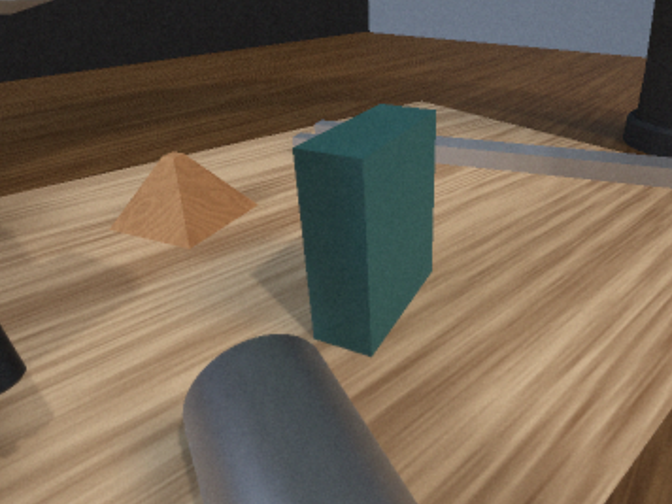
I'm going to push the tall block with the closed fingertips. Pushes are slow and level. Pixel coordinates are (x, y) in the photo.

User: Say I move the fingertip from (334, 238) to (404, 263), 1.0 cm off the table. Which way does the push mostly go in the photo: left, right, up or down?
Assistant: right

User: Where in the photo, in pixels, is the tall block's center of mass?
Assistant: (376, 222)

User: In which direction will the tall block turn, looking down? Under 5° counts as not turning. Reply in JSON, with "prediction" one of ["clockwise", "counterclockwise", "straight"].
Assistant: {"prediction": "clockwise"}
